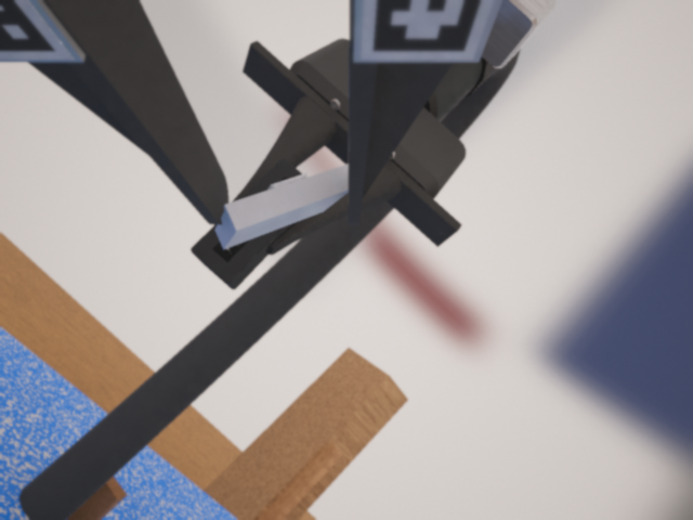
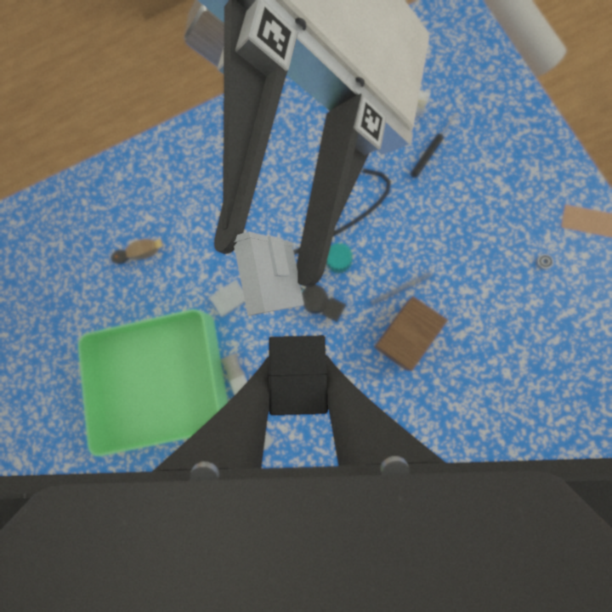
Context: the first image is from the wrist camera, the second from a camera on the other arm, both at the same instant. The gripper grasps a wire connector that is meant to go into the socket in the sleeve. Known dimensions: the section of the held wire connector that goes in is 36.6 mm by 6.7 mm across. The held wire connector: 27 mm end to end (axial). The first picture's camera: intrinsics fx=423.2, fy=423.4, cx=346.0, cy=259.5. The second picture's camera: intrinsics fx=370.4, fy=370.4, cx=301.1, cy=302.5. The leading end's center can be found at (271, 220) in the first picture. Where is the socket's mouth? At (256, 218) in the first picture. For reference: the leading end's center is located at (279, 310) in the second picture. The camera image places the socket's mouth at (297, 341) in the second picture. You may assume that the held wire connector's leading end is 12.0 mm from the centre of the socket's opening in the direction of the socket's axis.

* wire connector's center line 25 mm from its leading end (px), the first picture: (294, 197)
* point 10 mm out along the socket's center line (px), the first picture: (256, 210)
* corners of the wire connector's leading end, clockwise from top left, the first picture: (214, 230), (315, 194), (322, 212), (223, 249)
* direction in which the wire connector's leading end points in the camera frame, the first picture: [-0.40, 0.17, 0.90]
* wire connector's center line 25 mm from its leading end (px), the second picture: (266, 245)
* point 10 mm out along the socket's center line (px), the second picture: (296, 315)
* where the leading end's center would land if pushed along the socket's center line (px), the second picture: (279, 341)
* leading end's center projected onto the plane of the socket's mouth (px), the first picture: (271, 229)
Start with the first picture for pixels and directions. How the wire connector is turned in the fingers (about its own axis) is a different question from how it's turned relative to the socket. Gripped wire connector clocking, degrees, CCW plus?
+27°
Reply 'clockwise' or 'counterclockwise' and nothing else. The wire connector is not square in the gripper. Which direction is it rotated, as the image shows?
counterclockwise
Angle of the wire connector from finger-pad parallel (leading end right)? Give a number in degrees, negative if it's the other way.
-24
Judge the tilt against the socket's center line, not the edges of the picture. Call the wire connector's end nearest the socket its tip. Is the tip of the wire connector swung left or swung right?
It's swung left.
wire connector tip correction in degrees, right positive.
14
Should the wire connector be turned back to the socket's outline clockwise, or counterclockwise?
counterclockwise
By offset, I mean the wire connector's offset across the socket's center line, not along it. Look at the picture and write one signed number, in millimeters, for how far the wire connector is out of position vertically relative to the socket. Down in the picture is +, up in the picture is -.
+3.8 mm
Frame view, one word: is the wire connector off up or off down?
down
